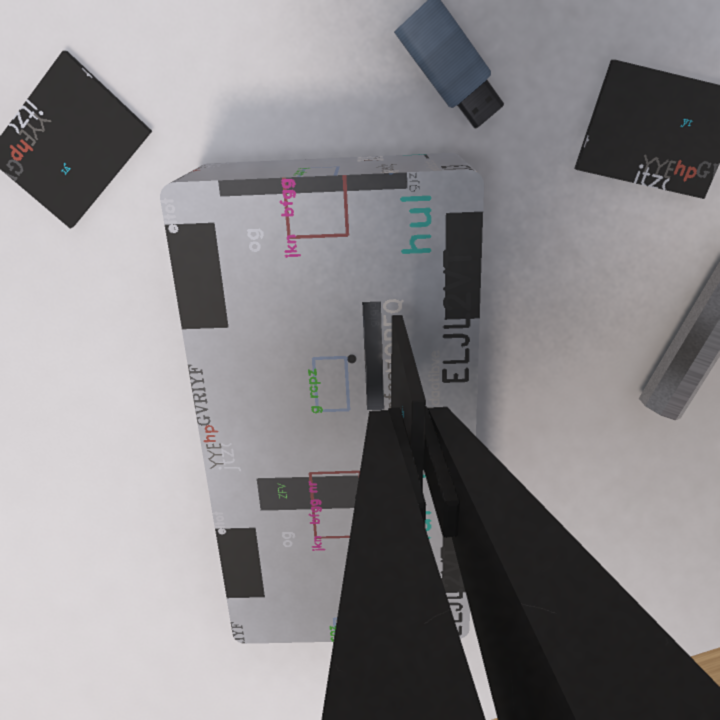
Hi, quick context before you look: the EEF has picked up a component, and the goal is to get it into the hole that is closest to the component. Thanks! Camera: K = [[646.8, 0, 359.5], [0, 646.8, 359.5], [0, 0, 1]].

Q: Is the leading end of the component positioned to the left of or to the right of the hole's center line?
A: right

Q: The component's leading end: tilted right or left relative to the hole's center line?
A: left

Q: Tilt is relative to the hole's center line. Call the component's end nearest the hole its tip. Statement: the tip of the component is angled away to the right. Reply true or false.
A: false

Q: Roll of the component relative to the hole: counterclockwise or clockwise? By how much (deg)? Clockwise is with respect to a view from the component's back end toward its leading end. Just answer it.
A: clockwise, 1 degree

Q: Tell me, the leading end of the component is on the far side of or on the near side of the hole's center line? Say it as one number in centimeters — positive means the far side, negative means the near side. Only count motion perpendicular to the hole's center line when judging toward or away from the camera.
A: -0.2

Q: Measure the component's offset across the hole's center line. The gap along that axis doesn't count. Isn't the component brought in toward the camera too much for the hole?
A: Yes

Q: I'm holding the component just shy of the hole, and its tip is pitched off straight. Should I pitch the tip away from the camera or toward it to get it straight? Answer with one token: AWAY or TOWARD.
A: AWAY

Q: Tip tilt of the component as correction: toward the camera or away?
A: As correction, the tip should be tilted 4° away from the camera.
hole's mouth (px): (373, 357)
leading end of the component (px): (396, 369)
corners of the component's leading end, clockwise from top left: (391, 314), (402, 314), (400, 420), (390, 420)
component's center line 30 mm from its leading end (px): (415, 459)
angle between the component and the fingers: 2 degrees
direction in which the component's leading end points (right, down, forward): [-0.05, -0.46, 0.89]
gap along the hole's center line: 1.2 cm
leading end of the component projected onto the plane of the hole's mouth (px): (394, 346)
